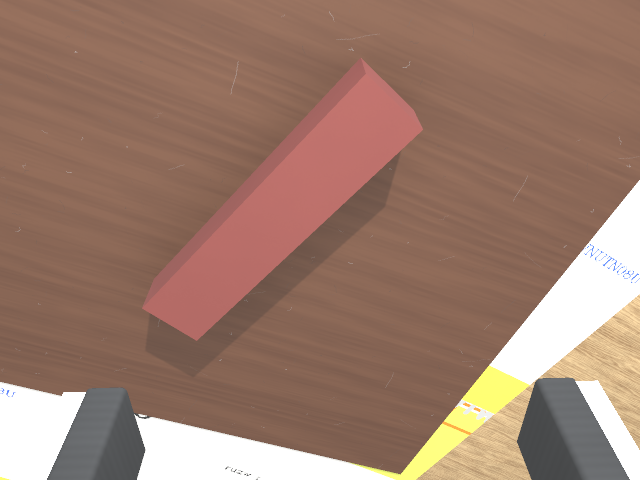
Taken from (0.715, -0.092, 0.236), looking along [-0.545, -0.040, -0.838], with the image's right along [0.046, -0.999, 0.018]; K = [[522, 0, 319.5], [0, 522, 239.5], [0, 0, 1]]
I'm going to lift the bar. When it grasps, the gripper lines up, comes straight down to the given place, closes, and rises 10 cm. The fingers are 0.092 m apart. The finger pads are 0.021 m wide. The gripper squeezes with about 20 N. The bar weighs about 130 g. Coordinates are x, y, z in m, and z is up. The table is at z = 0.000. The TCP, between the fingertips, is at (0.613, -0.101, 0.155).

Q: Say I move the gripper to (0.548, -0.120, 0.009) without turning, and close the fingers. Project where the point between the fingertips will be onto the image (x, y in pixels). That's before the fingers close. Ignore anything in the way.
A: (349, 271)

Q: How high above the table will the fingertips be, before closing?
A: 0.009 m

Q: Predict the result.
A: A finger hits the bar on the way in.
